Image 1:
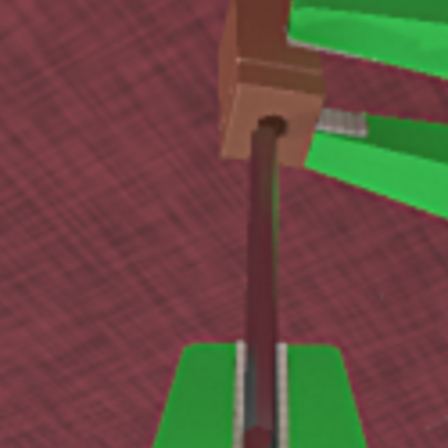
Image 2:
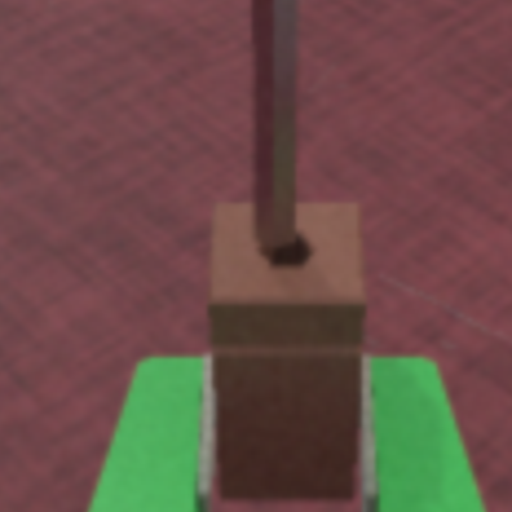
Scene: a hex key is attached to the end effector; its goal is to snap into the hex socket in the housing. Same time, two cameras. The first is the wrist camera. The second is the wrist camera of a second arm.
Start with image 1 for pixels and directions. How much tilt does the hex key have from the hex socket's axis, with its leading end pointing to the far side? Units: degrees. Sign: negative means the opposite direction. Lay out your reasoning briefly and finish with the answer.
If it were straight, the hex key would be seen about 37° from end-on
It's seen about 36° from end-on
Its tail end leans 37 - 36 = 1° to the near side, so its leading end points to the far side
=> 1

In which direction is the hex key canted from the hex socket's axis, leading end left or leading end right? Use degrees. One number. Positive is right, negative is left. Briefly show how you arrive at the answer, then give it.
Leading end at x=263, y=135
50 mm back along its center line: x=261, y=361
If it were straight, that would be at x=279, y=365
The difference has a component of 17.5 px left
At about 7.53 px/mm, that's 17.5 / 7.53 = 2.3 mm
Its tail end leans asin(2.3 / 50) = 3° that way, so its leading end points right
=> 3
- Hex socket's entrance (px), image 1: x=272, y=128
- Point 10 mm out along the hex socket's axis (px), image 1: x=275, y=166
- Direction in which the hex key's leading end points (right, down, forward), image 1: [0.03, -0.66, 0.75]
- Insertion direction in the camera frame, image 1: [-0.02, -0.67, 0.74]
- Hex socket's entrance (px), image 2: x=286, y=249
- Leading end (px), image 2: x=275, y=236
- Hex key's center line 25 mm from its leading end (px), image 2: x=275, y=24
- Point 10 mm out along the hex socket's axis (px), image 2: x=286, y=174
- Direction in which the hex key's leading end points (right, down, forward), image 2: [-0.01, 0.77, 0.63]
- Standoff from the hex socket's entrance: 0.7 mm
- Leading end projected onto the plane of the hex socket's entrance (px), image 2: x=275, y=240
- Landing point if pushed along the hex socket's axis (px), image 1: x=263, y=132

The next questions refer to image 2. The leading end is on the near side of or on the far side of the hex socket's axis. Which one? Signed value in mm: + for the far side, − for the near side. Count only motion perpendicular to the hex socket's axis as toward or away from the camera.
1.2

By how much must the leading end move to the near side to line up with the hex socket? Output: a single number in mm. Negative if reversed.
1.2
